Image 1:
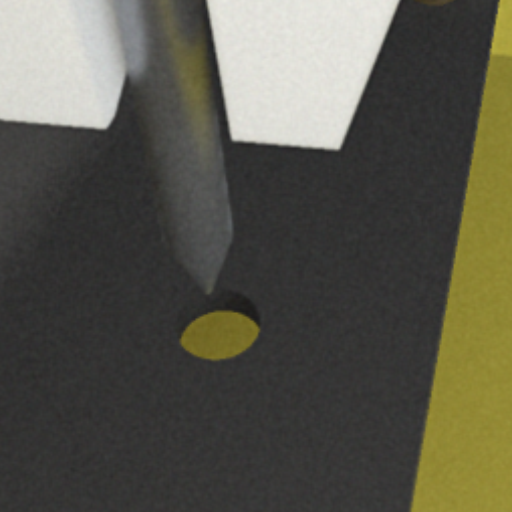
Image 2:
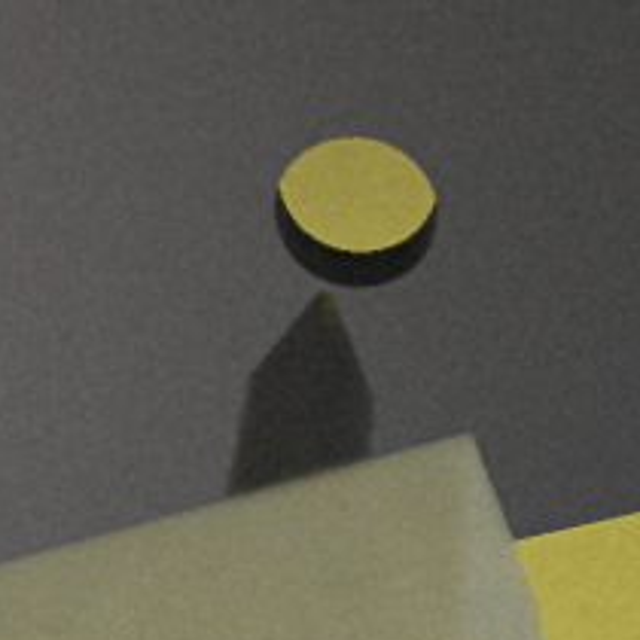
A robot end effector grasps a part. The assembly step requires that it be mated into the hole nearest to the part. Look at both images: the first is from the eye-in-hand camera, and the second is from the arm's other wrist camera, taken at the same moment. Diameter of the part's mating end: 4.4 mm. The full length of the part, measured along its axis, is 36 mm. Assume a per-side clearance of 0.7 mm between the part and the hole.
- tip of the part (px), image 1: [207, 290]
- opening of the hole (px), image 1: [217, 323]
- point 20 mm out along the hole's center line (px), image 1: [186, 137]
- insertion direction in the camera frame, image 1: [-0.06, 0.57, 0.82]
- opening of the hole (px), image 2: [356, 214]
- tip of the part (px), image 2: [324, 299]
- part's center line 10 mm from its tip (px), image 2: [299, 469]
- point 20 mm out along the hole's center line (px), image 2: [335, 537]
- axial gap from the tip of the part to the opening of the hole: 5.5 mm
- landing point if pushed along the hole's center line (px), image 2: [330, 221]
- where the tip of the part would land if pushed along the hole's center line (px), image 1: [215, 335]
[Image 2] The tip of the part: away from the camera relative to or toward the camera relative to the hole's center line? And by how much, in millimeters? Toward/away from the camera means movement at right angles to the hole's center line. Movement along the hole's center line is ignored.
0.4 mm away
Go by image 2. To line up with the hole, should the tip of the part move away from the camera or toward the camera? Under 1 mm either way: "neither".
neither
